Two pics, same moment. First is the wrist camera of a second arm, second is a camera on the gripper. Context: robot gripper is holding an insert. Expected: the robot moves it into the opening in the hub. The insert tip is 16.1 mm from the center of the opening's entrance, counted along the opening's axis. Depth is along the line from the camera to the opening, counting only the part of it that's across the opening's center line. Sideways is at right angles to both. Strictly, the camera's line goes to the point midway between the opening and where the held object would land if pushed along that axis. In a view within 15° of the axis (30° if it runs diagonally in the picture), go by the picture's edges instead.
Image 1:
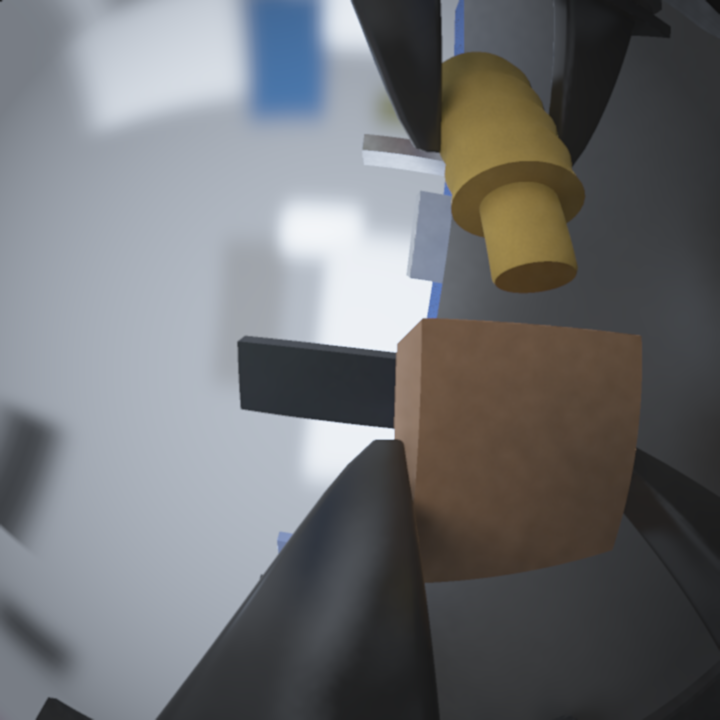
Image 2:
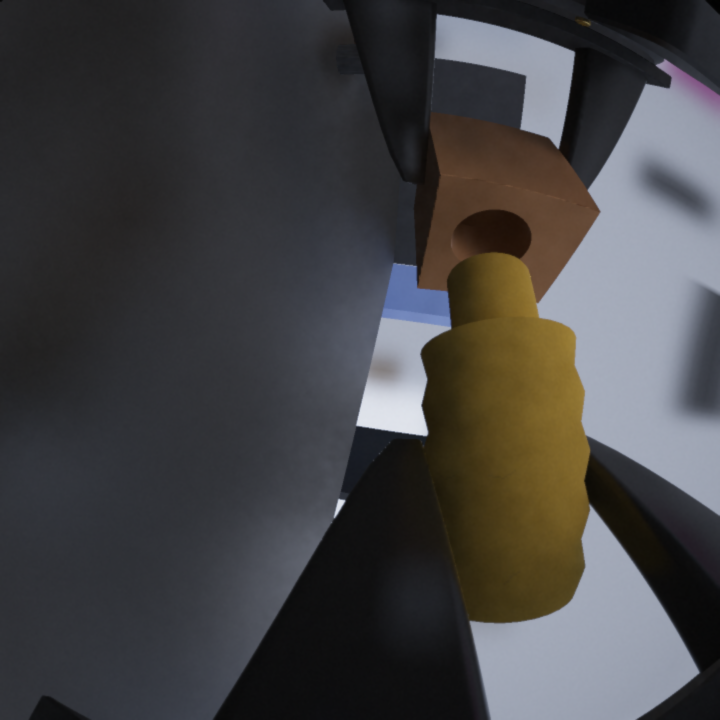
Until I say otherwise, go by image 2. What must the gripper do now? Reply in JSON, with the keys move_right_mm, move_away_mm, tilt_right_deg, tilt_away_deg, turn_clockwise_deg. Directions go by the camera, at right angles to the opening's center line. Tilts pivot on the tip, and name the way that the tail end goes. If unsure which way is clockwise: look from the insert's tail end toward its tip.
{"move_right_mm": 3.6, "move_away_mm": 2.1, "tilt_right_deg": 0, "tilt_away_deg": -7, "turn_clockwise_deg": 0}
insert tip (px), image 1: [535, 279]
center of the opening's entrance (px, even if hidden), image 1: [525, 338]
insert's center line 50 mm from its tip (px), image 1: [499, 144]
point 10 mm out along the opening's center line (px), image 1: [523, 299]
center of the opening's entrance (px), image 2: [491, 241]
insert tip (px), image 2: [487, 277]
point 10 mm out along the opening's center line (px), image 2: [497, 264]
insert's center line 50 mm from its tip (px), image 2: [505, 458]
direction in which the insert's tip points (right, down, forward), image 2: [0.04, -0.95, 0.30]
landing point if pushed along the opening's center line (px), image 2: [479, 239]
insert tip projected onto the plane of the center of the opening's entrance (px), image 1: [539, 338]
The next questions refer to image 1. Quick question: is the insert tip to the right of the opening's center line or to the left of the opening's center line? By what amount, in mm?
right, 4 mm
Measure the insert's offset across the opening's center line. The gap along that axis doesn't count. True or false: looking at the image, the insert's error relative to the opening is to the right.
True
